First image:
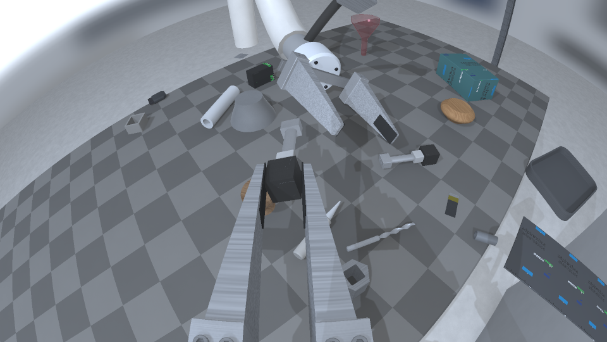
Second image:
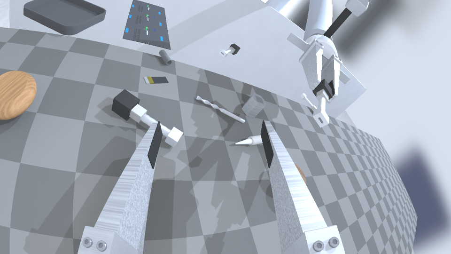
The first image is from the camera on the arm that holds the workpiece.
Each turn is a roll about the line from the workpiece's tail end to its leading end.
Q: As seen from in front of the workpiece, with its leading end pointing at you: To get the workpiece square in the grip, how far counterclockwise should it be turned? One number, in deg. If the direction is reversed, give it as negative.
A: 16
